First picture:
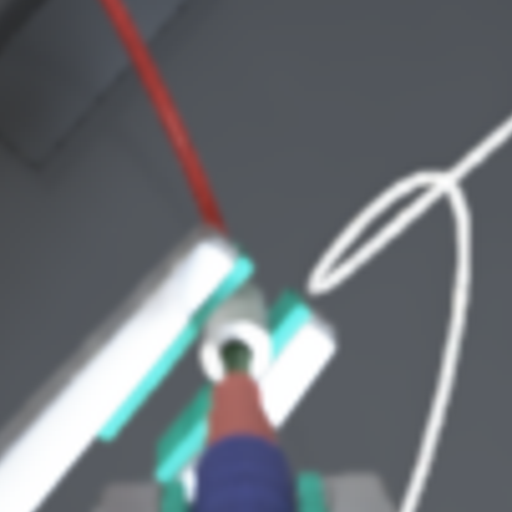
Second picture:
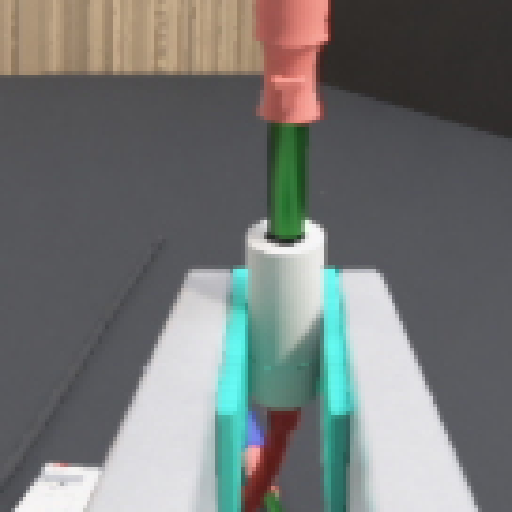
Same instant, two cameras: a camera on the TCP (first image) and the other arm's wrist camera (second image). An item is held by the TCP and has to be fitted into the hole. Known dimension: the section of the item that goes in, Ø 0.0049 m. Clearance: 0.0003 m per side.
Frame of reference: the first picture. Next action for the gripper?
It's lined up and straight, so push it straight in.
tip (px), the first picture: (236, 357)
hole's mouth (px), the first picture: (236, 354)
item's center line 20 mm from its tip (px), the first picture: (238, 408)
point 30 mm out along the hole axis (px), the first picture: (238, 434)
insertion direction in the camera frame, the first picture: [-0.07, -0.28, 0.96]
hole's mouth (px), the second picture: (285, 235)
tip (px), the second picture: (286, 229)
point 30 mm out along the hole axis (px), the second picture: (288, 10)
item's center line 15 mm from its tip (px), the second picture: (288, 121)
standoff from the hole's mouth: 1.0 mm
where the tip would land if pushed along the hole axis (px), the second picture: (286, 236)
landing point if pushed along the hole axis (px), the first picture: (236, 355)
